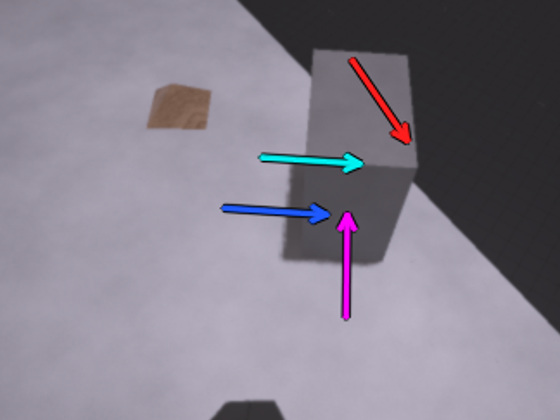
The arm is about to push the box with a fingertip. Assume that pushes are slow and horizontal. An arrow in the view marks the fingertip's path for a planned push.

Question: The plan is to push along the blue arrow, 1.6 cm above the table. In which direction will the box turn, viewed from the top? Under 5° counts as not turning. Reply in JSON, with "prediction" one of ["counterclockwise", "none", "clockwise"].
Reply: {"prediction": "counterclockwise"}

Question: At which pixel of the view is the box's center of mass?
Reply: (350, 163)

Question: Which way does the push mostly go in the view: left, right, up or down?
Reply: right
